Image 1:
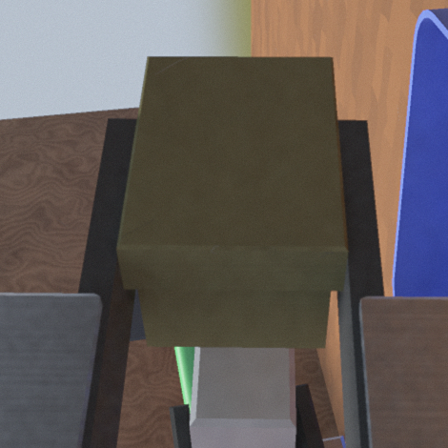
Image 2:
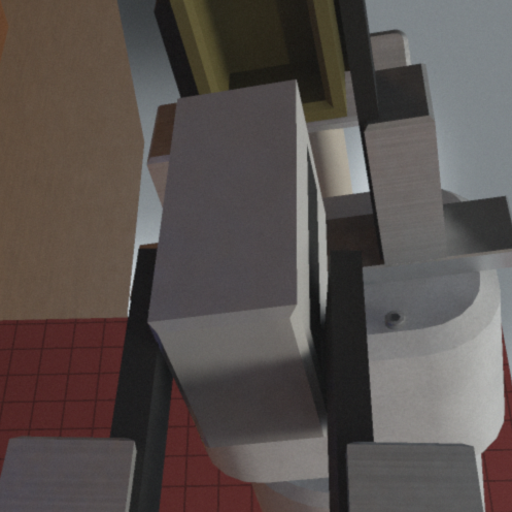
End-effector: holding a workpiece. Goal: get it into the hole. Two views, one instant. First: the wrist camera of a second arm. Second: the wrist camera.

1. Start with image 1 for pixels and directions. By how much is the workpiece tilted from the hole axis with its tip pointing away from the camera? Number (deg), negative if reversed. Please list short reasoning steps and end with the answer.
Tip at [244, 353]
30 mm back along its center line: [246, 430]
If it were straight, that would be at [246, 430]
The difference has a component of 0.1 px away from the camera
At about 4.36 px/mm, that's 0.1 / 4.36 = 0.0 mm
Its tail end leans asin(0.0 / 30) = 0° that way
Answer: 0

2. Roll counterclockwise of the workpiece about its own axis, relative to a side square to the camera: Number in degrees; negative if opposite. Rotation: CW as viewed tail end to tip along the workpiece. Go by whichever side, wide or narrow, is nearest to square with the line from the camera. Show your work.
Across its tip, its midline runs from [199, 353] to [289, 354]
Square to the camera, that would run from [199, 354] to [288, 352]
So it's rolled about 2° counterclockwise
Answer: 2

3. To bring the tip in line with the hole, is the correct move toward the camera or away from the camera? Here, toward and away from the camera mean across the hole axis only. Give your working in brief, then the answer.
Tip at [244, 353], hole at [239, 252]
Gap along the axis ≈ 26.9 mm
Pushed straight in, it lands at [242, 265]
Its miss has a component of 13.2 px toward the camera
Scale that way ≈ 4.74 px/mm
Offset = 13.2 / 4.74 = 2.8 mm
Answer: Away

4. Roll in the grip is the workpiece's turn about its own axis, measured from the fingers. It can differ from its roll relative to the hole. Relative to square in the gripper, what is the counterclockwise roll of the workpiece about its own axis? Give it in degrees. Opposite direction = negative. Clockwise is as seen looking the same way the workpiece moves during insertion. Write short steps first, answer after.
Across its tip, its midline runs from [199, 353] to [289, 354]
Square in the fingers, that would run from [200, 360] to [288, 346]
So it's rolled about 12° counterclockwise
Answer: 12
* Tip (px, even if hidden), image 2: [255, 155]
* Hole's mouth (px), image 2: [259, 47]
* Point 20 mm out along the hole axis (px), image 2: [257, 115]
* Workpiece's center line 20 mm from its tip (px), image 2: [252, 240]
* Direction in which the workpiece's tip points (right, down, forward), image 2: [0.02, -0.75, 0.66]
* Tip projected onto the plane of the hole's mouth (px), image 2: [259, 60]
